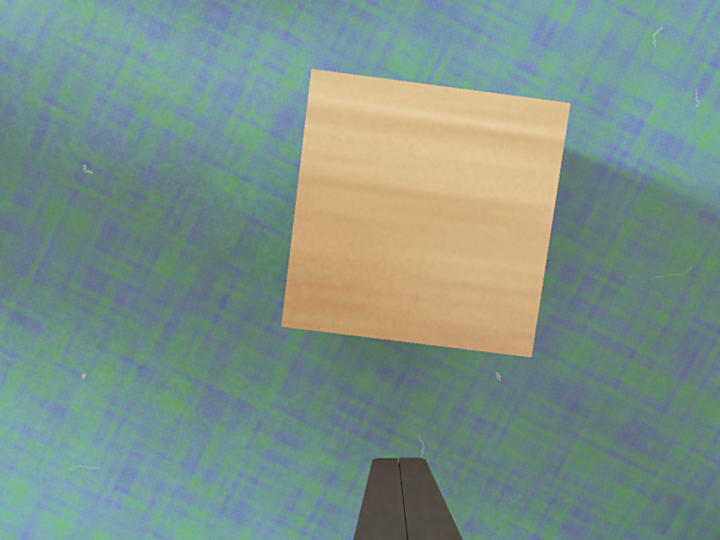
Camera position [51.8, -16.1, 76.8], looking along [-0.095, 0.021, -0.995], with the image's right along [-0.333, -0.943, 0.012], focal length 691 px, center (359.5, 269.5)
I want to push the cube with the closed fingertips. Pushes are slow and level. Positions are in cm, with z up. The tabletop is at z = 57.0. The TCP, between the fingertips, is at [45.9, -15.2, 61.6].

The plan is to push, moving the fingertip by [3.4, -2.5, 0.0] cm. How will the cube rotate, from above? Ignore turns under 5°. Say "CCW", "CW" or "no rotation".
CCW
